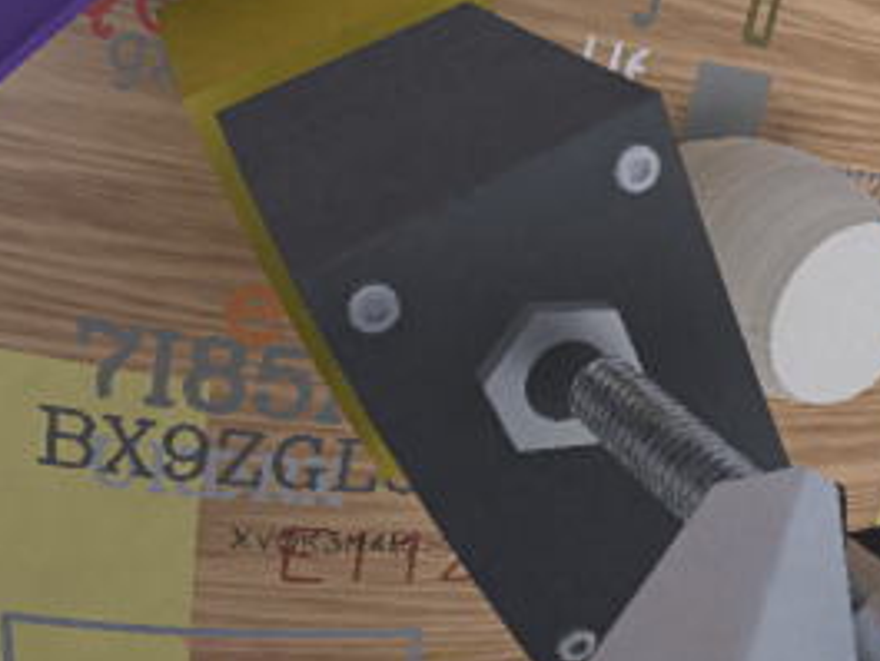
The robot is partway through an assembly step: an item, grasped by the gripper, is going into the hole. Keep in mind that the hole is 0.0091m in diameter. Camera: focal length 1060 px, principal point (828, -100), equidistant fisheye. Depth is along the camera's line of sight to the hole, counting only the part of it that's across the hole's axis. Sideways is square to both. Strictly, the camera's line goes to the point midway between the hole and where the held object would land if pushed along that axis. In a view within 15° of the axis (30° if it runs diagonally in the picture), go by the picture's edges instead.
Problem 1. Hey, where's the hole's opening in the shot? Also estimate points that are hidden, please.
(567, 381)
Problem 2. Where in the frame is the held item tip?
(601, 389)
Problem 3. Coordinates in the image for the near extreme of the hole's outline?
(540, 355)
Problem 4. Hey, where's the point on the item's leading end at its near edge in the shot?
(581, 369)
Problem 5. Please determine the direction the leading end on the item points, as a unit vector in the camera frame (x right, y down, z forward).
[-0.66, -0.14, 0.74]
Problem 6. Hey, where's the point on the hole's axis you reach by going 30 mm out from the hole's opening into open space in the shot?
(743, 544)
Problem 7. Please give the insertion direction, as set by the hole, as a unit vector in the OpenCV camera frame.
[-0.63, -0.08, 0.77]
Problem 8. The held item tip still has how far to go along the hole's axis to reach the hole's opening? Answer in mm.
1.4 mm
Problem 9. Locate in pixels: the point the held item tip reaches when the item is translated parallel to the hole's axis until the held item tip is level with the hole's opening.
(595, 383)
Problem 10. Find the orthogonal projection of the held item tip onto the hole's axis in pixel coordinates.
(573, 387)
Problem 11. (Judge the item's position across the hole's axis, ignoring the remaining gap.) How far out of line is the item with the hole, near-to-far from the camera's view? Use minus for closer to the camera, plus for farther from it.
+2.7 mm
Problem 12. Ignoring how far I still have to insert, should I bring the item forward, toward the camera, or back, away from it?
I should bring it forward.
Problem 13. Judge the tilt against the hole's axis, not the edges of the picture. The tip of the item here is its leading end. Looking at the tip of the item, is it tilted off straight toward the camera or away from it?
Toward
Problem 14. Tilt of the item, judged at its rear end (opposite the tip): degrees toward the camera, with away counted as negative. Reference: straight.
-4°
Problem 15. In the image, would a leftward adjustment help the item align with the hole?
Yes
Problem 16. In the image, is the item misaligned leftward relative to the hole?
No
